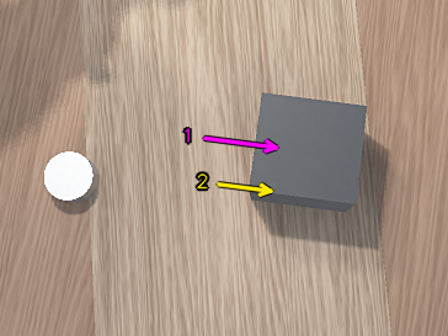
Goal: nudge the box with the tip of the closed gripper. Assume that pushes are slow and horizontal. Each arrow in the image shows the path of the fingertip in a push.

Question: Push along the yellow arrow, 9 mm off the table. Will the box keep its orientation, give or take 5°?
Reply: No.
